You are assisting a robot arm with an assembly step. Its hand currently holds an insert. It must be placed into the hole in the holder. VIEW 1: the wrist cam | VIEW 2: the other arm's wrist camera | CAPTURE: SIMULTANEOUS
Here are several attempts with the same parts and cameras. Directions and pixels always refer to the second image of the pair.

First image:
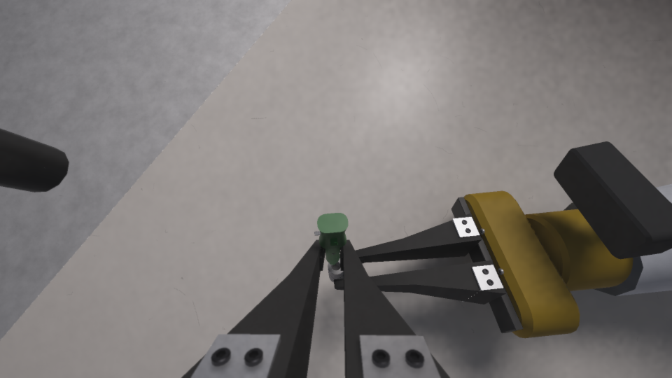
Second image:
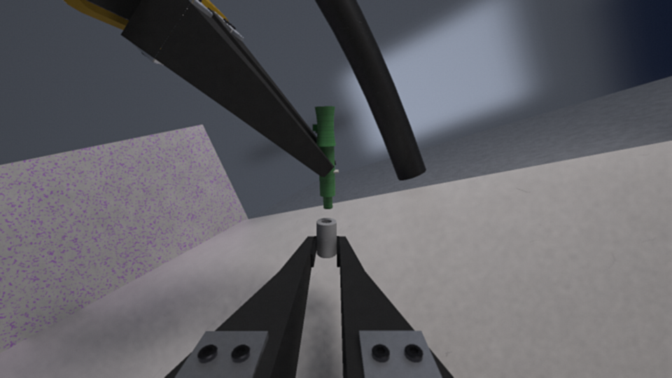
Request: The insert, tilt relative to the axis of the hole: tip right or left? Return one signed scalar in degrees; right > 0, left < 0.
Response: 1
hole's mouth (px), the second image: (326, 221)

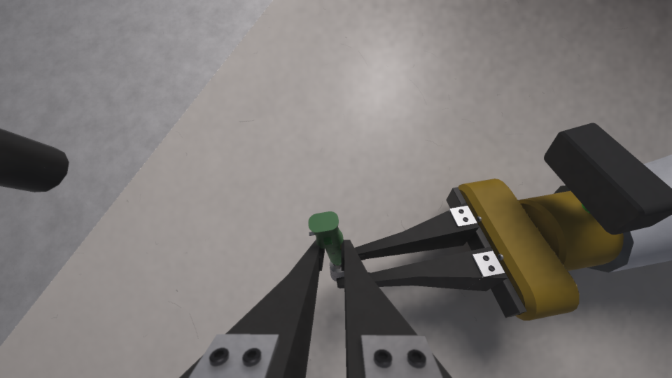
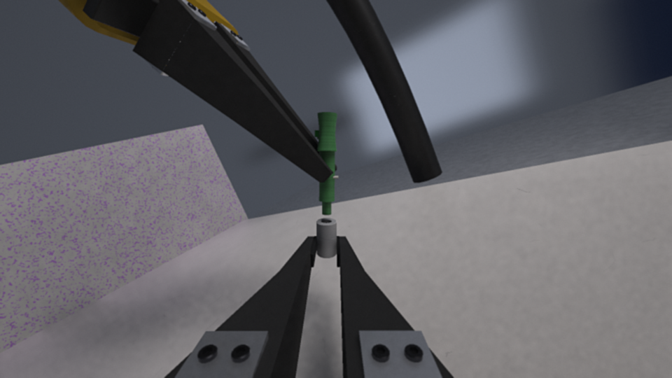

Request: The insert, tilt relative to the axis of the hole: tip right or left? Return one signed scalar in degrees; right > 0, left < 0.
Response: -1
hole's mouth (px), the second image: (326, 221)
